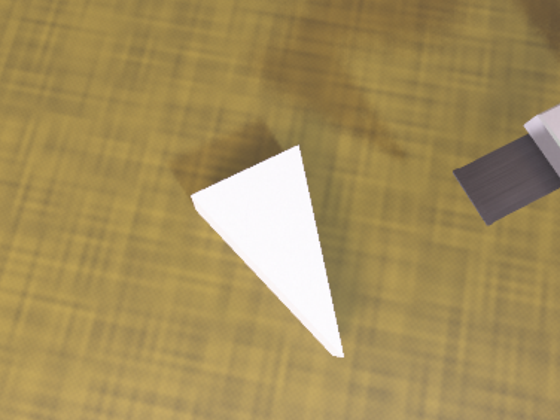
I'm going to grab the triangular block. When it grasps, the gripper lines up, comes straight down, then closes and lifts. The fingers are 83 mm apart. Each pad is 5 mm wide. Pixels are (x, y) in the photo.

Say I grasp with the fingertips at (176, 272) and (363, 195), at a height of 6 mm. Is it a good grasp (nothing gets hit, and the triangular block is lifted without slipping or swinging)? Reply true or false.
true
